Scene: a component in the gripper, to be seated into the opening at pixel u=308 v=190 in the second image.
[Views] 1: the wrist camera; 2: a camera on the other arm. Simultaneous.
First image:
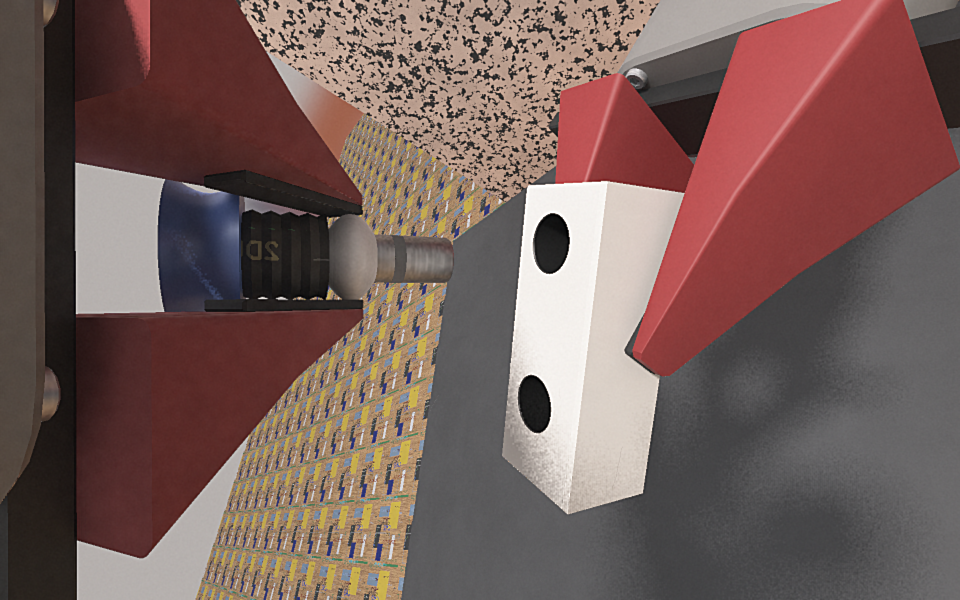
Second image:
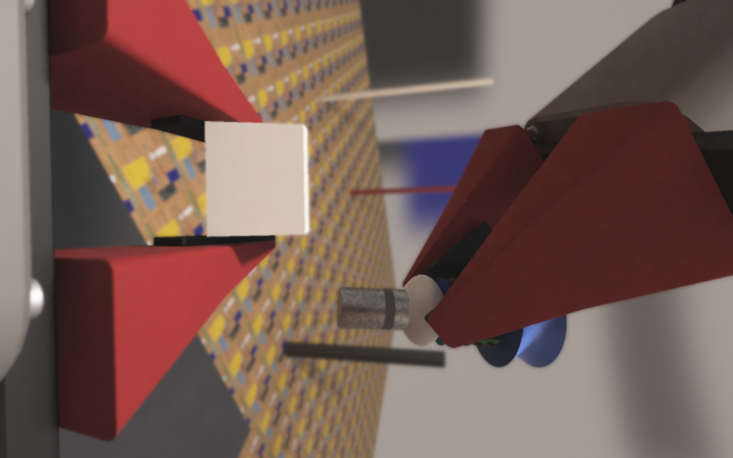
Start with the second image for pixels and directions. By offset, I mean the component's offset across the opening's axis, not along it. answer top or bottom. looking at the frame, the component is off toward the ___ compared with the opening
bottom

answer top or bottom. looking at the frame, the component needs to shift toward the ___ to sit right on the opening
top

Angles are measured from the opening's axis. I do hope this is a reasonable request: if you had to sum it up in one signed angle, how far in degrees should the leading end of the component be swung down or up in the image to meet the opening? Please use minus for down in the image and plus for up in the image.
-5°

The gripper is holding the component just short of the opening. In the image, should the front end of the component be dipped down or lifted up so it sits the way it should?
down

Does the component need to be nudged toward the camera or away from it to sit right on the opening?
Toward it

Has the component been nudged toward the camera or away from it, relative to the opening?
Away from it
